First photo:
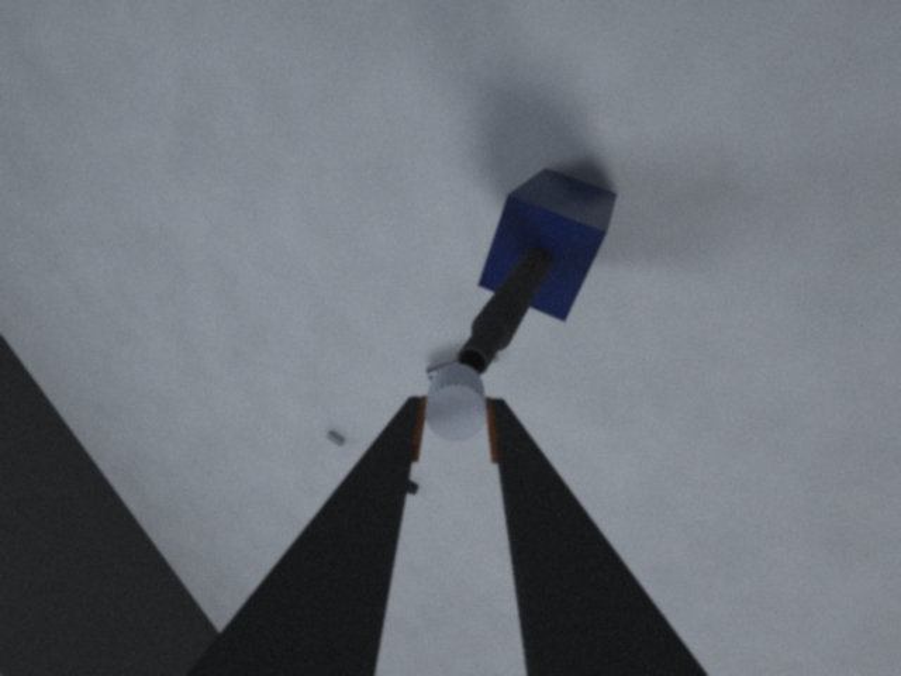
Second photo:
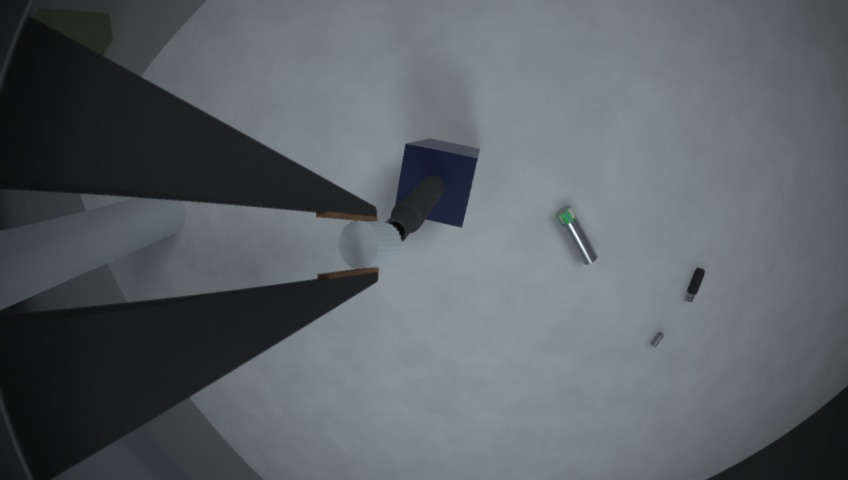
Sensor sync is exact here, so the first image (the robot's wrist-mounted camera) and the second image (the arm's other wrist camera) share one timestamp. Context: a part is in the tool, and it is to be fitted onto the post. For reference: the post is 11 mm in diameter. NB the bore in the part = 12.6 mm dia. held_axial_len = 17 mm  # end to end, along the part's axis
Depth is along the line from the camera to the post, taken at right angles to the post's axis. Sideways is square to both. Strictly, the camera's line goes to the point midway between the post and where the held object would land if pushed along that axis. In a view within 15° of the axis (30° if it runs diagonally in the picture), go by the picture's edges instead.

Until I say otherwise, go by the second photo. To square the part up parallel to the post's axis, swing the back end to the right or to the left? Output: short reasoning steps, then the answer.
Leading end at (382, 244)
10 mm back along its center line: (368, 244)
If it were straight, that would be at (374, 253)
The difference has a component of 6.2 px to the left
At about 2.74 px/mm, that's 6.2 / 2.74 = 2.3 mm
Its back end leans asin(2.3 / 10) = 13° that way, so its leading end points to the right
Answer: Right

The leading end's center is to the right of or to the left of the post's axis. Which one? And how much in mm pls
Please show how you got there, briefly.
Leading end at (382, 244), post at (394, 231)
Gap along the axis ≈ 17.2 mm
Pushed straight on, it lands at (394, 230)
Its miss has a component of 0.3 px to the left
Scale that way ≈ 2.32 px/mm
Offset = 0.3 / 2.32 = 0.1 mm
Answer: Left, 0.1 mm

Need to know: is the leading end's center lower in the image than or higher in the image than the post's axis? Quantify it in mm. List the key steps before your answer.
Leading end at (382, 244), post at (394, 231)
Gap along the axis ≈ 17.2 mm
Pushed straight on, it lands at (394, 230)
Its miss has a component of 1.3 px toward the top of the picture
Scale that way ≈ 2.29 px/mm
Offset = 1.3 / 2.29 = 0.6 mm
Answer: Higher, 0.6 mm

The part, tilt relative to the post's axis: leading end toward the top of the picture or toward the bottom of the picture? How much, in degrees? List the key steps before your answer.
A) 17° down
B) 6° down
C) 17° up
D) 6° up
Leading end at (382, 244)
10 mm back along its center line: (368, 244)
If it were straight, that would be at (374, 253)
The difference has a component of 8.1 px toward the top of the picture
At about 2.72 px/mm, that's 8.1 / 2.72 = 3.0 mm
Its back end leans asin(3.0 / 10) = 17° that way, so its leading end points toward the bottom of the picture
Answer: A

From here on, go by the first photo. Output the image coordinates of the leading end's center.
(456, 389)

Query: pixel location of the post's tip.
(472, 361)

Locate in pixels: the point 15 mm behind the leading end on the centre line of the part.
(456, 411)

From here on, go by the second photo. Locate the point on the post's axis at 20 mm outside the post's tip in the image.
(380, 248)

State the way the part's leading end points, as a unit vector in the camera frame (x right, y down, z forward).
[0.39, 0.00, 0.92]

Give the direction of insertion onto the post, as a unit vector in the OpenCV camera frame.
[0.18, -0.32, 0.93]

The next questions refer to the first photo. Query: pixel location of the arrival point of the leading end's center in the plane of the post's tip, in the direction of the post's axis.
(474, 361)

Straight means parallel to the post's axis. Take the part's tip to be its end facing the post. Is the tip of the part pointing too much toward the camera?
No
